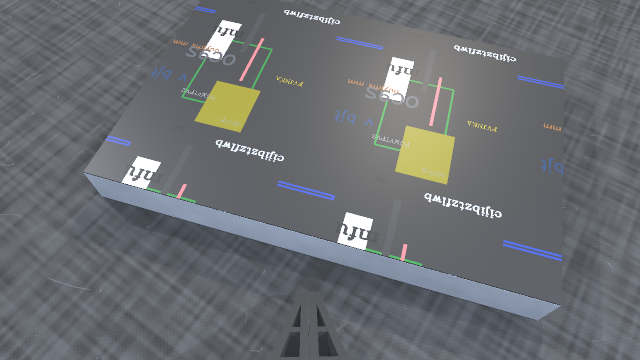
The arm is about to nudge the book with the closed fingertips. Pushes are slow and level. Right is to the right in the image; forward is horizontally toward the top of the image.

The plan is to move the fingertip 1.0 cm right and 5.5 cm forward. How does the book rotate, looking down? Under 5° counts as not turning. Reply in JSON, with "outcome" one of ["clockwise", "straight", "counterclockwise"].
{"outcome": "straight"}

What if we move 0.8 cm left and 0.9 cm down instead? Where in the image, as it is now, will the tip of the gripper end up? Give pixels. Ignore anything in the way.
[290, 311]

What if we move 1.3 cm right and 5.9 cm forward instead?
[337, 184]
